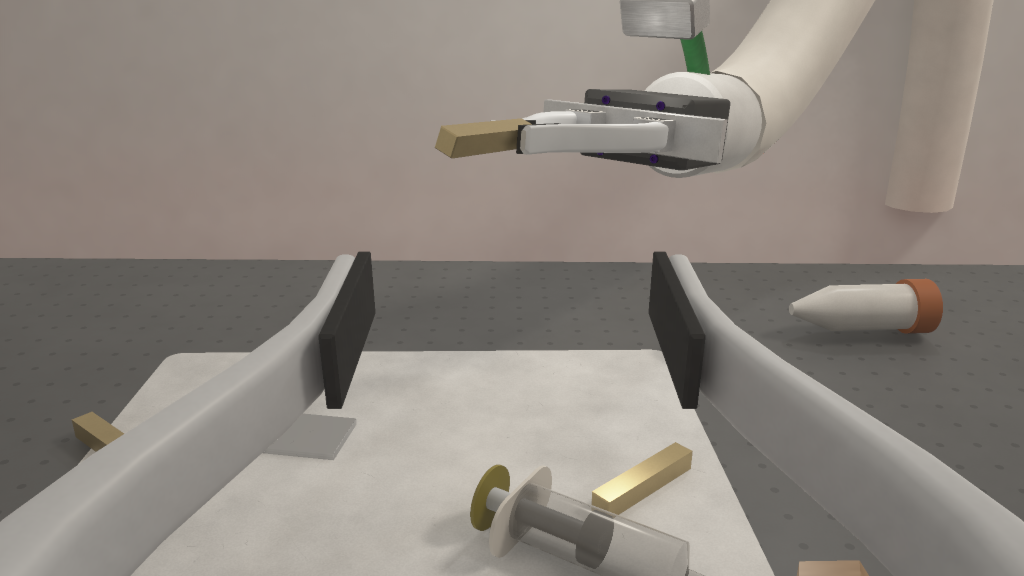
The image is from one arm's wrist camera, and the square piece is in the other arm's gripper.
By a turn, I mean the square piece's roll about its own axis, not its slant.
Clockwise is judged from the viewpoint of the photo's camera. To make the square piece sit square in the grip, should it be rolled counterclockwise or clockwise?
Counterclockwise
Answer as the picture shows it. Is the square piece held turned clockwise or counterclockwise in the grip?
Clockwise
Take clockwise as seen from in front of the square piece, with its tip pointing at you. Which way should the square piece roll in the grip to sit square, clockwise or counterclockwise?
Counterclockwise
